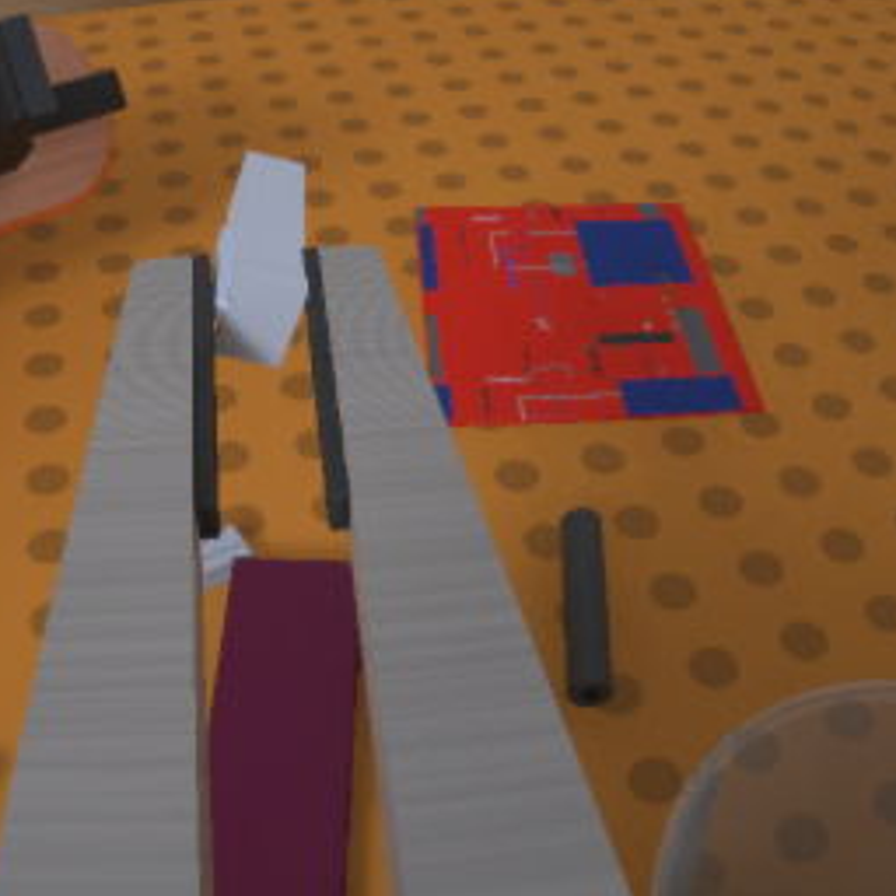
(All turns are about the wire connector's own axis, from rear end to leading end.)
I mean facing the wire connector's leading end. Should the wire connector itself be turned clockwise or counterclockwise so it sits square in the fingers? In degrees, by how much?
18 degrees clockwise
